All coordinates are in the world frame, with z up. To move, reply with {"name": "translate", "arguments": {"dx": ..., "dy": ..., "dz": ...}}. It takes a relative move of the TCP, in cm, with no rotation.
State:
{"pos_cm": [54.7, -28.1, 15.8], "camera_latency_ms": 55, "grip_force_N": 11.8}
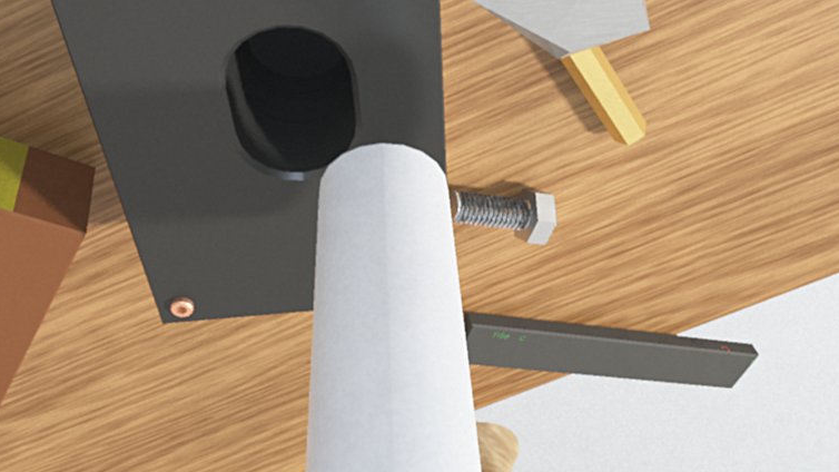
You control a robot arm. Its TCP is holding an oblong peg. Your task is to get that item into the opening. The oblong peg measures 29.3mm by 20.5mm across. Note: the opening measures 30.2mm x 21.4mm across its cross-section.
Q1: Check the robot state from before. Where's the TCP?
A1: [54.7, -28.1, 15.8]
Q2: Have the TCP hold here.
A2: {"name": "translate", "arguments": {"dx": 0.0, "dy": 0.0, "dz": 0.0}}
